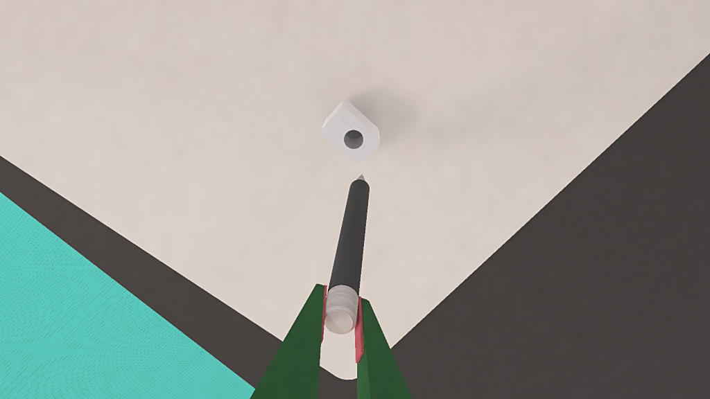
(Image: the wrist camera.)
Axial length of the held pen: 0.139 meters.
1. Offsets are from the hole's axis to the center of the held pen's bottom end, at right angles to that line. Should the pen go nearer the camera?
Yes

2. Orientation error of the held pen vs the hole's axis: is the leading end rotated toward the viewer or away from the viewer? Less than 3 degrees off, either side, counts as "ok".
ok

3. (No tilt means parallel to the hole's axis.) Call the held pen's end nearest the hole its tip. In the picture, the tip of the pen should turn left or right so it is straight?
left

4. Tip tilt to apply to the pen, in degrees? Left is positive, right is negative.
+2°

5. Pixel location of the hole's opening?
[353, 139]

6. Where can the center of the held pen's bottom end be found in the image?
[361, 175]

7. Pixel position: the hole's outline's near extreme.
[354, 129]

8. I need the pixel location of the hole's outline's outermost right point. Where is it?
[363, 140]

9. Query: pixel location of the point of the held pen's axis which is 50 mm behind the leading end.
[356, 209]

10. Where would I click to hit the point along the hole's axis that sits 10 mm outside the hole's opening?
[353, 143]

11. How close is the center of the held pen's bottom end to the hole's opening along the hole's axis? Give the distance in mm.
Hard to tell when looking along the axis: about 0 to 22 mm. A side view would settle it.

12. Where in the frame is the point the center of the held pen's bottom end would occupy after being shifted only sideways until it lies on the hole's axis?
[353, 143]

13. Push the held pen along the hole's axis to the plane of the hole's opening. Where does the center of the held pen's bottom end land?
[361, 170]

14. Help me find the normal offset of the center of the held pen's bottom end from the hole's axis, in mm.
20.0 mm

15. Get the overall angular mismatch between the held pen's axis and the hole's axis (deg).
3 degrees
